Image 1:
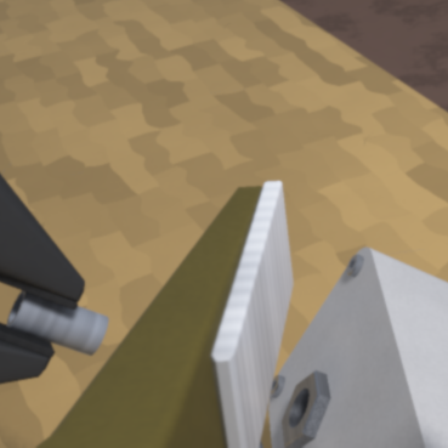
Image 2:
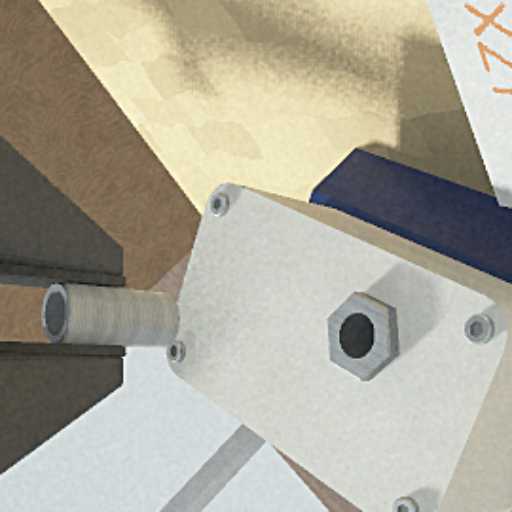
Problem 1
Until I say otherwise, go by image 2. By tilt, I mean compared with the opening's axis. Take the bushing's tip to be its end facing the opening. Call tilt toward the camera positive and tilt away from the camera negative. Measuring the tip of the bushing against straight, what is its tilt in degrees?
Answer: +4°
